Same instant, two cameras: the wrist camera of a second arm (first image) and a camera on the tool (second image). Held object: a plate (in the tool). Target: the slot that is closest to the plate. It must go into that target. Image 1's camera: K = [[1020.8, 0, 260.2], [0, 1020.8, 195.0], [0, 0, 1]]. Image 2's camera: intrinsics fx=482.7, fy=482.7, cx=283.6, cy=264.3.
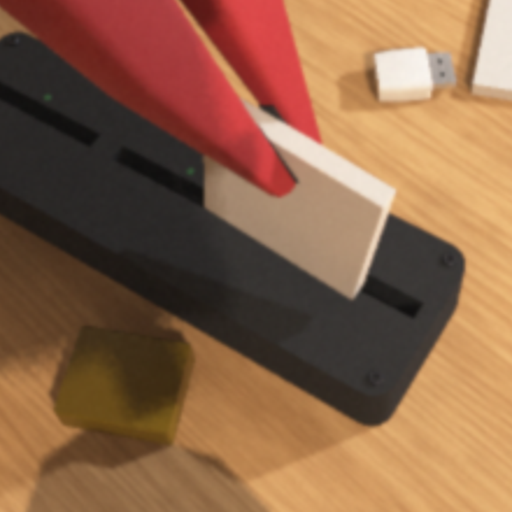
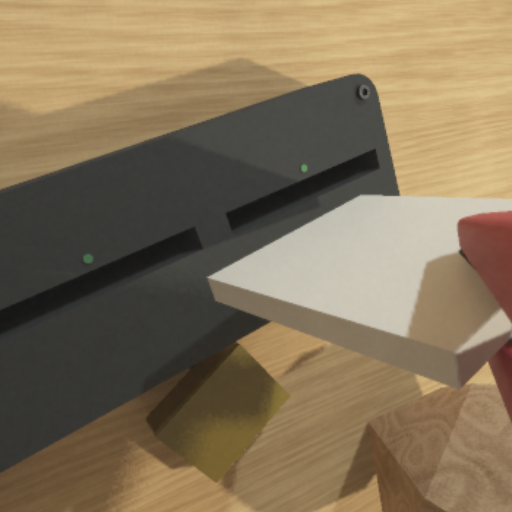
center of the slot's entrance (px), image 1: [342, 271]
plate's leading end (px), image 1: [282, 245]
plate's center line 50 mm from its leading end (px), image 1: [295, 162]
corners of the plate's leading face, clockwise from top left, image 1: [216, 193], [362, 284], [351, 299], [204, 207]
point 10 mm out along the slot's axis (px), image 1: [342, 254]
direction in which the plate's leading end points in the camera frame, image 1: [-0.04, 0.44, 0.89]
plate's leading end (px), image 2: [295, 242]
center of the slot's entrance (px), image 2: [309, 188]
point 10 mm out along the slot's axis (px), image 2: [330, 190]
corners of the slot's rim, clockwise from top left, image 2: [225, 213], [375, 148], [380, 168], [233, 235]
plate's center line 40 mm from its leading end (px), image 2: [438, 263]
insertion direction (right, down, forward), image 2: [-0.50, -0.17, 0.85]
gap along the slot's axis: 12.6 mm
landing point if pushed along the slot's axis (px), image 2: [270, 236]
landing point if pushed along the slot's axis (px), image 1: [284, 266]
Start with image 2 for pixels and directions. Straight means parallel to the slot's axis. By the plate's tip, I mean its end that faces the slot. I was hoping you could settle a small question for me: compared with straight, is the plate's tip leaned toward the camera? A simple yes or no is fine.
Yes
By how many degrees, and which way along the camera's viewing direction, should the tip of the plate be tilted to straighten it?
8.3° away from the camera
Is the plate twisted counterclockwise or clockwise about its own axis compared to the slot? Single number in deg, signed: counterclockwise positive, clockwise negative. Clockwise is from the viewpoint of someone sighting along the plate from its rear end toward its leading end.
-0.7
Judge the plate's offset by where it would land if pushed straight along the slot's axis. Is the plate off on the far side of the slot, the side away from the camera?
No
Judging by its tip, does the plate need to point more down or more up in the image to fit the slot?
up
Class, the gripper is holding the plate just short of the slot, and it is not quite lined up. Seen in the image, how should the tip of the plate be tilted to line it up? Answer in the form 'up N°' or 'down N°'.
up 2.6°
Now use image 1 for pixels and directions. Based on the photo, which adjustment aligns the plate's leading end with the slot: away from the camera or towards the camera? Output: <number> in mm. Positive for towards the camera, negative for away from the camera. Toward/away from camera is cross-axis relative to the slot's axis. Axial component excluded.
2.4
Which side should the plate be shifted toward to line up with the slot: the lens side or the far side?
the lens side
